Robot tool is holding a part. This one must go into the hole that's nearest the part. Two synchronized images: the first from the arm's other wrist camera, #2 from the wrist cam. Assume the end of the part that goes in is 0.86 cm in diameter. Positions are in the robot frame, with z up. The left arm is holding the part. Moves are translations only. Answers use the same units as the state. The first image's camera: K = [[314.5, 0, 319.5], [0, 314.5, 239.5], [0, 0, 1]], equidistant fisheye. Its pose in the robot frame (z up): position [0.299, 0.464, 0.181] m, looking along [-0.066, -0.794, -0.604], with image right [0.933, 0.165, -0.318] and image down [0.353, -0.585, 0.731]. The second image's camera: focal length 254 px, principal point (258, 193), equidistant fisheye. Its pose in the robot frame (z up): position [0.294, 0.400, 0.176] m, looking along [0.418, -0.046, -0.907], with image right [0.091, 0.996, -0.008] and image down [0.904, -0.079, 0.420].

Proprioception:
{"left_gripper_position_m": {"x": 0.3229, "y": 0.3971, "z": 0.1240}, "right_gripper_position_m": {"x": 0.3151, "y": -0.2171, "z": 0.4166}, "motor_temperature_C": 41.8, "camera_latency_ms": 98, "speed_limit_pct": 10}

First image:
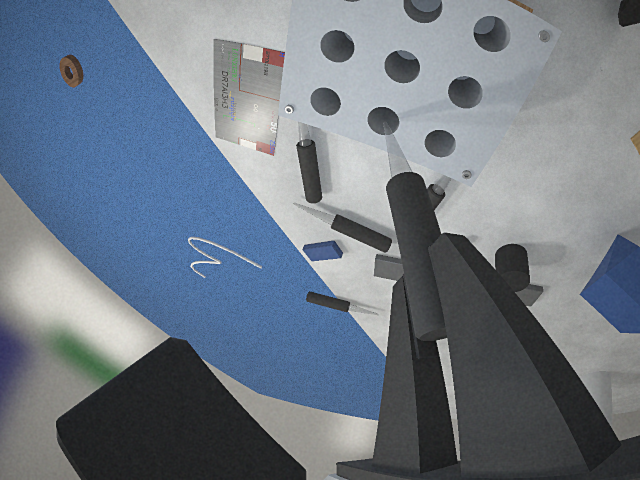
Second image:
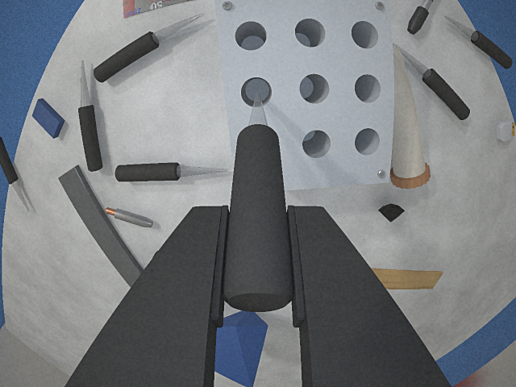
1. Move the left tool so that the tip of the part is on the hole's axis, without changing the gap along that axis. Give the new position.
{"x": 0.3219, "y": 0.3964, "z": 0.1240}

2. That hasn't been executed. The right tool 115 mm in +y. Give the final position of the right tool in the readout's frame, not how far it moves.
{"x": 0.3151, "y": -0.1021, "z": 0.4166}
